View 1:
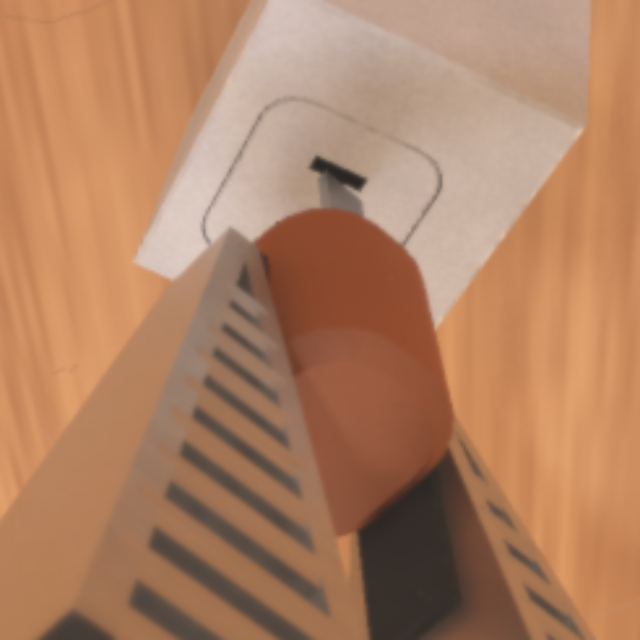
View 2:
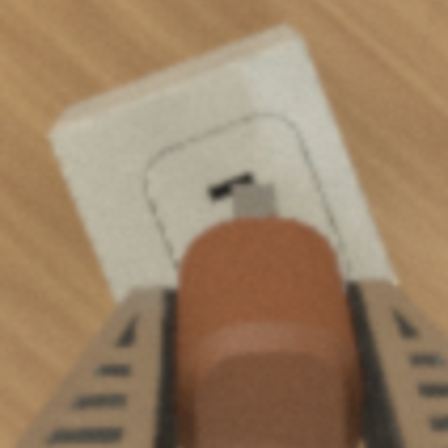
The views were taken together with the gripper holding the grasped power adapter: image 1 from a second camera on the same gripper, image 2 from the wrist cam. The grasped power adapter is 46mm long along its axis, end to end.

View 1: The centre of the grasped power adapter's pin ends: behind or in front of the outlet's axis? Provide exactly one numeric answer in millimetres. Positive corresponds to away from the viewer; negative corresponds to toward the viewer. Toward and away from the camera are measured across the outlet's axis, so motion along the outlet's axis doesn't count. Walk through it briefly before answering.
View 1: tip at [304, 221], outlet at [318, 206]
View 2: tip at [253, 224], outlet at [247, 225]
Let g be the gap along the axis, d the offset away from view 1's camera, and s the offset to the right in view 1
s ≈ -1.2 mm
In view 1 it looks 2.2 mm out along the axis: 0.67 g + 0.75 d = 2.2
In view 2 it looks 0.1 mm out along the axis: 0.22 g - 0.9 d + 0.37 s = 0.1
Solving: g = 3.1 mm, d = 0.2 mm
=> 0.2
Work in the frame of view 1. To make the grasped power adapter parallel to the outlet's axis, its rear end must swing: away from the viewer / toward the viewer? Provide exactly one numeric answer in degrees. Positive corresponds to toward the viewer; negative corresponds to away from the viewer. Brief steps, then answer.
Tip at [304, 221]
30 mm back along its center line: [317, 358]
If it were straight, that would be at [257, 399]
The difference has a component of 45.6 px toward the viewer
At about 6.24 px/mm, that's 45.6 / 6.24 = 7.3 mm
Its rear end leans asin(7.3 / 30) = 14° that way, so its tip points away from the viewer
=> -14
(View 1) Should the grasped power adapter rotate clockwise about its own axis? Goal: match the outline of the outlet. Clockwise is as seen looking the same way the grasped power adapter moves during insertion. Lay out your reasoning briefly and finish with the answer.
Across its tip, its midline runs from [266, 257] to [343, 184]
Matched to the outlet, that would run from [282, 265] to [328, 175]
So it's rolled about 19° clockwise
=> no
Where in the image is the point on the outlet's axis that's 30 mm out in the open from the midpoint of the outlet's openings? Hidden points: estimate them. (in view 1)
[273, 380]
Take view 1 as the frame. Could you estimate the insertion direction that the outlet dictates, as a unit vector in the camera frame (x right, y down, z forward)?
[0.20, -0.55, 0.81]
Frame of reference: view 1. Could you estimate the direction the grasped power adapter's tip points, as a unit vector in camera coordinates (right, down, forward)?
[-0.02, -0.37, 0.93]
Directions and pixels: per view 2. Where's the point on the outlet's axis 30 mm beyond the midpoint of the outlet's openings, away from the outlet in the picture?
[257, 278]
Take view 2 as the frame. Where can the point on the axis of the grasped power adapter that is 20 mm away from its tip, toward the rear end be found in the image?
[260, 300]
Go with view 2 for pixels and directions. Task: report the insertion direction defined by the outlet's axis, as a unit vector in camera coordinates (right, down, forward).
[-0.03, -0.08, 1.00]
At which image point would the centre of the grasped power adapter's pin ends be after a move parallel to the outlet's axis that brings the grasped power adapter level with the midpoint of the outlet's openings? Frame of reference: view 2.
[252, 220]
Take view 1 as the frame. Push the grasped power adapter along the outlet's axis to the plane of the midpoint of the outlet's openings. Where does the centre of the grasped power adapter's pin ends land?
[309, 205]
